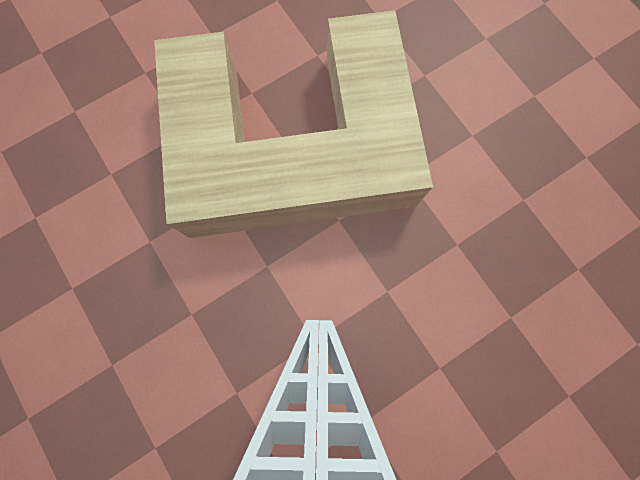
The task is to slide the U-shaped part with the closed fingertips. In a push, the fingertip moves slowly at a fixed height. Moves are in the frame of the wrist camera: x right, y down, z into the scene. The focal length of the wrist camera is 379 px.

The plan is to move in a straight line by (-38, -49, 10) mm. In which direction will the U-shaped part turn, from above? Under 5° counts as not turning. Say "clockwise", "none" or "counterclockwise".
clockwise

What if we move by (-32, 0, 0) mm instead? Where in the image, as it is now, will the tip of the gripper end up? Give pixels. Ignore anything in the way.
(220, 329)

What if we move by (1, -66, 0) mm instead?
(320, 123)

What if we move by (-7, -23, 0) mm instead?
(296, 256)
